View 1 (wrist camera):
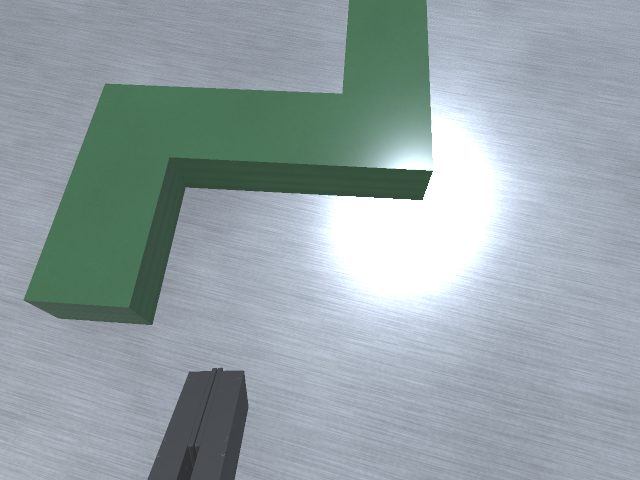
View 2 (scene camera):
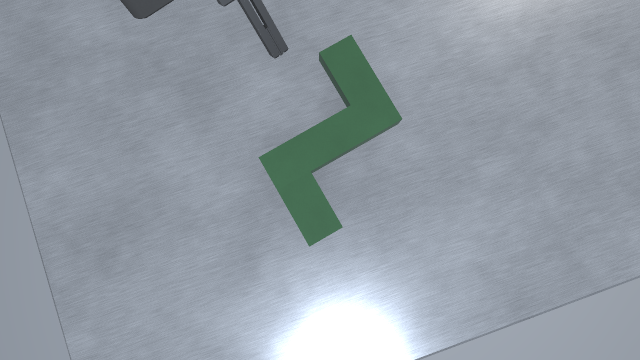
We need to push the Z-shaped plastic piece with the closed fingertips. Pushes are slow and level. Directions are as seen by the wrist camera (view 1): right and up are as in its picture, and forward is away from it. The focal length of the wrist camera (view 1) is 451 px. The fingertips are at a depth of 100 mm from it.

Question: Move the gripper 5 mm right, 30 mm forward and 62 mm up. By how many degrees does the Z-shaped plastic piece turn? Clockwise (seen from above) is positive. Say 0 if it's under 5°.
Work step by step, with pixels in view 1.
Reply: The push goes from (220, 385) to (259, 135).
In view 1, it goes mostly up.
The center of mass is at (262, 141). Projected to the push's height, it's at (261, 137).
The push's line passes through the center of mass.
Pushing up, through the center of mass, slides it with almost no turn.
Answer: 0

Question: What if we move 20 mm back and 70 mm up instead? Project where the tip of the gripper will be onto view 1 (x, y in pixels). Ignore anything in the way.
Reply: (195, 25)

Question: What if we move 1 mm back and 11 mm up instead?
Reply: (219, 336)
